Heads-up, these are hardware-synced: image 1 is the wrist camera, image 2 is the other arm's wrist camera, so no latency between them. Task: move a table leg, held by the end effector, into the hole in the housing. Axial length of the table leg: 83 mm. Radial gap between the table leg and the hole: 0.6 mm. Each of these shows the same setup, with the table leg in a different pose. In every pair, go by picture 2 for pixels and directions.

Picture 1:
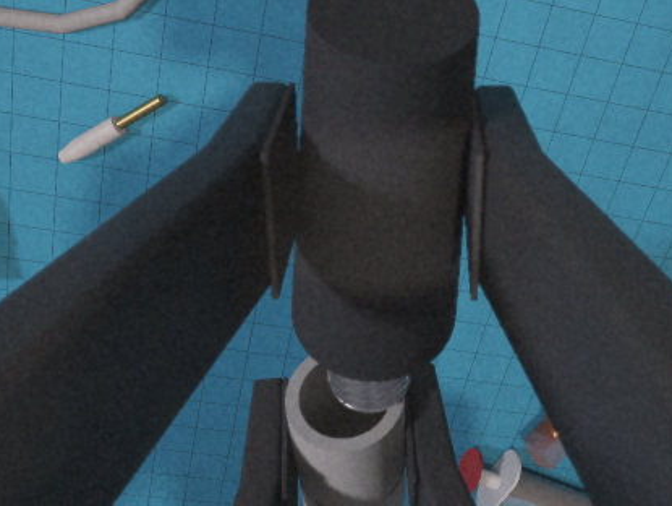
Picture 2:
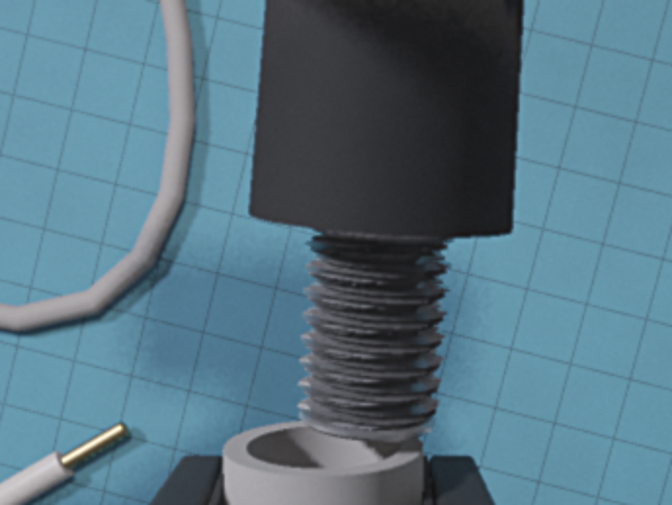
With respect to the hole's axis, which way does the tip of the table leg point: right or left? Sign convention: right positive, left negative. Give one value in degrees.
-4
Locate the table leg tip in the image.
(367, 421)
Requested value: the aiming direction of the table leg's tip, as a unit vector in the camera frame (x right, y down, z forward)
[-0.07, 0.95, 0.32]

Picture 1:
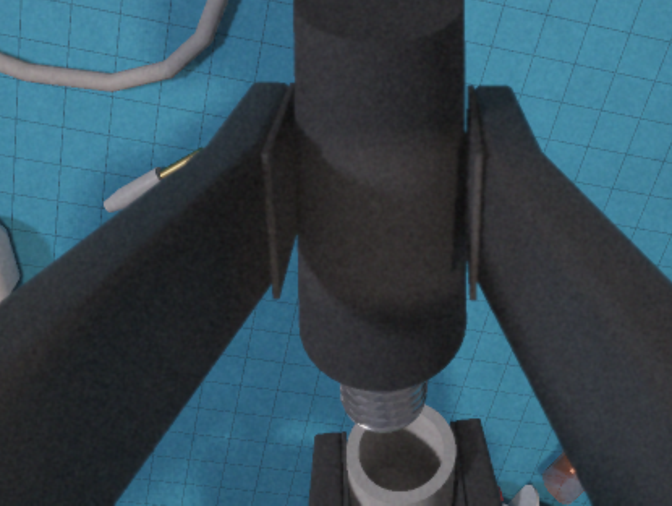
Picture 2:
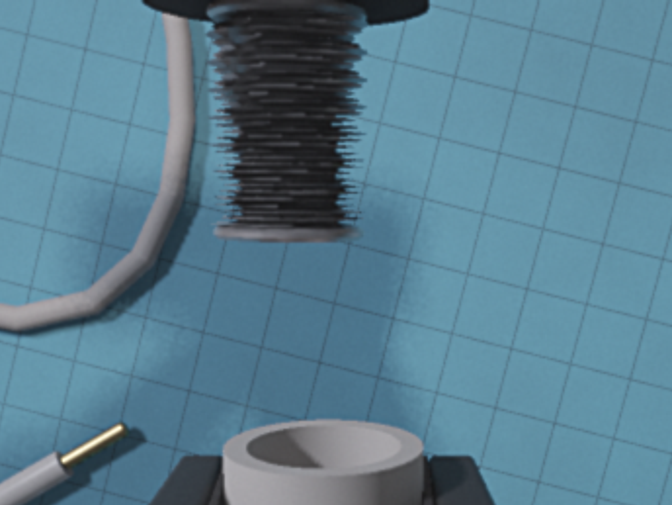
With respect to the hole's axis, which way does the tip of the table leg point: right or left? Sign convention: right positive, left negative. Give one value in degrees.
-1
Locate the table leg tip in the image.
(289, 238)
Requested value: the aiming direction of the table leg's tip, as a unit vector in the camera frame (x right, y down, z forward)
[-0.01, 0.97, 0.26]

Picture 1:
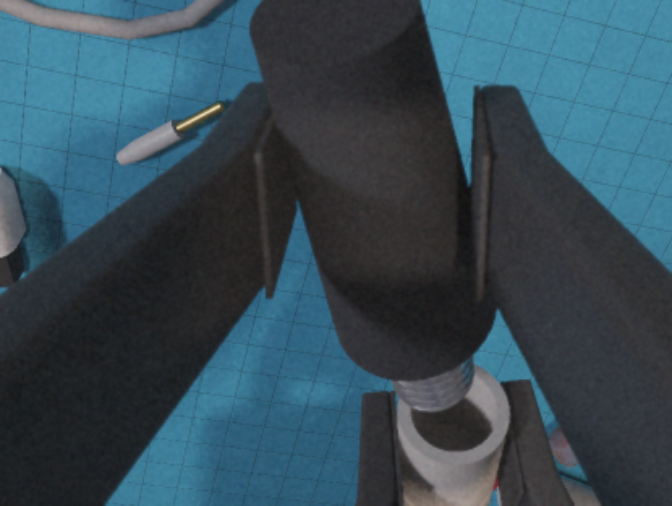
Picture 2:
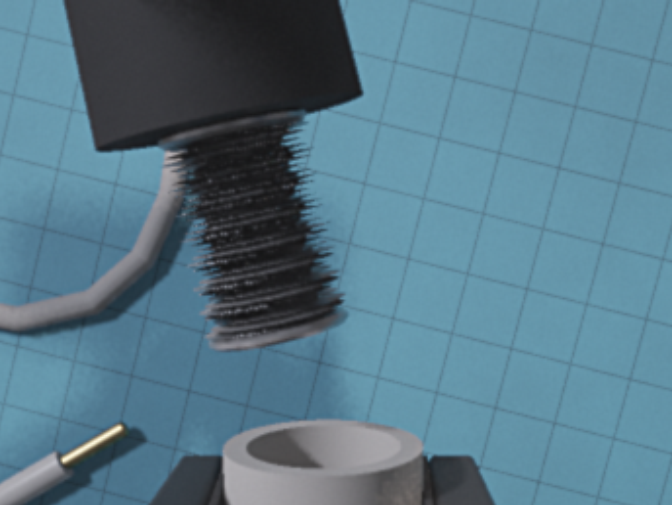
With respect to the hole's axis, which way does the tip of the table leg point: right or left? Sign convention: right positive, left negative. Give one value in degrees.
12
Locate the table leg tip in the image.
(280, 334)
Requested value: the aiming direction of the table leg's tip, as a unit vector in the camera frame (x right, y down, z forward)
[0.20, 0.94, 0.26]

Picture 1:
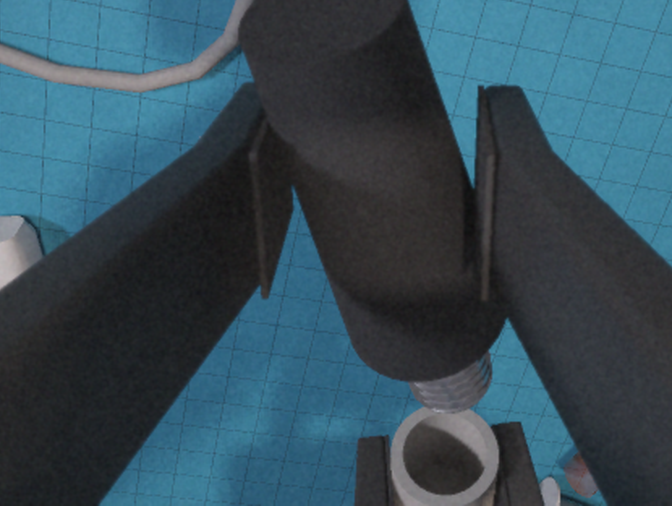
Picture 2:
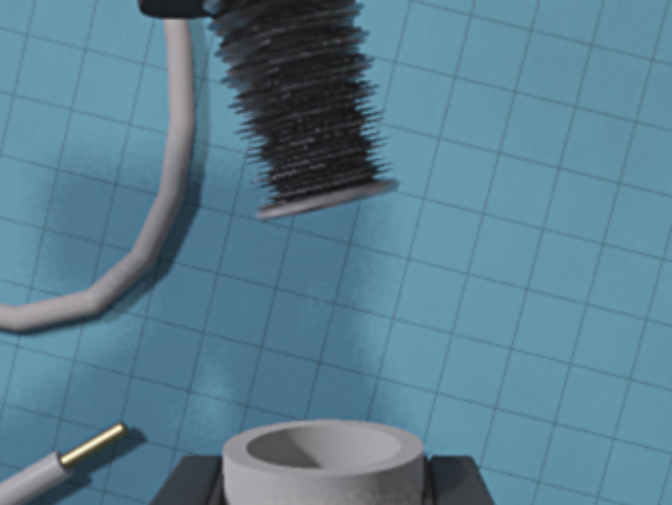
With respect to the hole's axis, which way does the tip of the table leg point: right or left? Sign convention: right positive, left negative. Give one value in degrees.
13
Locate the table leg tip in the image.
(329, 205)
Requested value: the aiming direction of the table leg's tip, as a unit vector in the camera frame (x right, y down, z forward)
[0.22, 0.94, 0.27]

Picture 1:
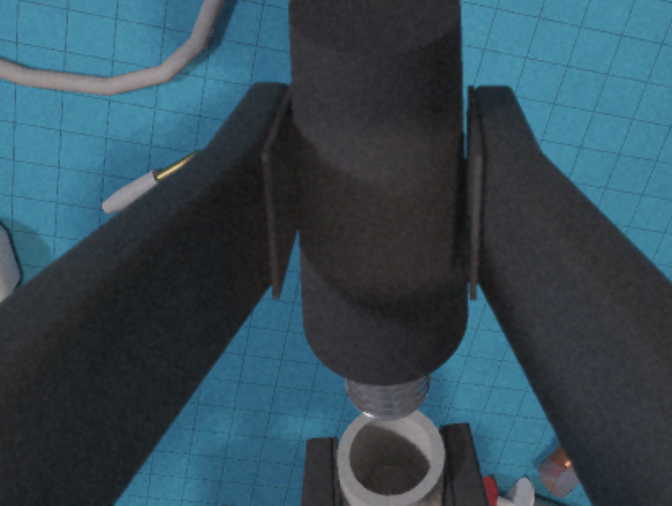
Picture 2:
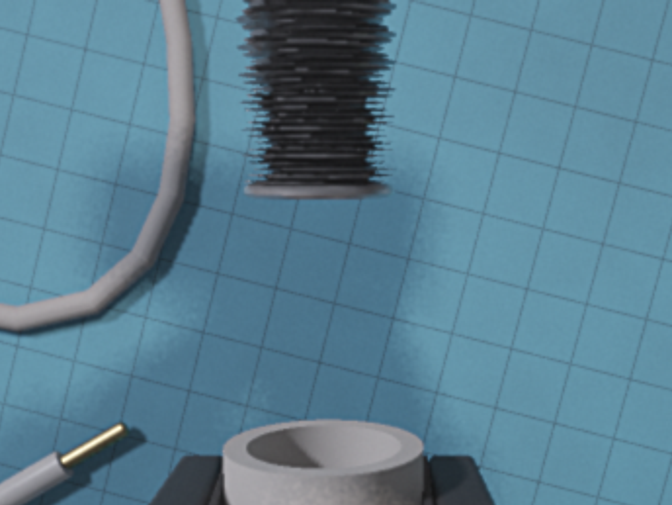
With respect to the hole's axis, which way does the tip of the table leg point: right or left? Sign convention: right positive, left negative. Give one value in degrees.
0
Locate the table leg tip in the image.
(319, 196)
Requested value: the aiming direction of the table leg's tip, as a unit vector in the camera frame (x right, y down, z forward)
[0.00, 0.96, 0.29]
